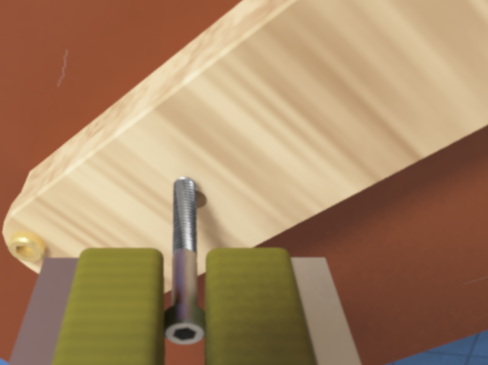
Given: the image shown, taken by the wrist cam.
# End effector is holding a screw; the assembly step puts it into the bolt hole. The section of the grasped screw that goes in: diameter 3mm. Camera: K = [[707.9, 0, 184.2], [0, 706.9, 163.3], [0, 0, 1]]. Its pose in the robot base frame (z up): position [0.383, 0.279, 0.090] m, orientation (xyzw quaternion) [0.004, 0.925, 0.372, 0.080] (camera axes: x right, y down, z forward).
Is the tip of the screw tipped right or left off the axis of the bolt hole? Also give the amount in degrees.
8° left
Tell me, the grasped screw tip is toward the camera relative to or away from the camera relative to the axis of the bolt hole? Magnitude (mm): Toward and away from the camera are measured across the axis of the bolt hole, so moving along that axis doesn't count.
4.0 mm toward
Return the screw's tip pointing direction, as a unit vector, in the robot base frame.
[0.15, -0.01, -0.99]
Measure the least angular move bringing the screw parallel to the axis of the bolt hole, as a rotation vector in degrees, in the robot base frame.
[1, 8, 0]
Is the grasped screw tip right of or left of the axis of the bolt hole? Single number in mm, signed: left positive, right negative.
1.5
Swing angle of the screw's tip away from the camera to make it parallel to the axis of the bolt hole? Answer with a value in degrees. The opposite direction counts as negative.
-1
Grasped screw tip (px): (184, 184)
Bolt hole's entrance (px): (193, 199)
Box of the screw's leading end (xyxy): [173, 176, 196, 192]
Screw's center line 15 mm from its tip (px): (184, 279)
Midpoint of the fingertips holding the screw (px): (184, 305)
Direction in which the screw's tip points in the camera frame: [0.00, -0.70, 0.72]
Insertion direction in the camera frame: [0.15, -0.69, 0.71]
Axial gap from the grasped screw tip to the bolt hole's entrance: 1.4 mm
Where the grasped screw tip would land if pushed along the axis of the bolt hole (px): (186, 176)
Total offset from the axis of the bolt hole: 4.3 mm
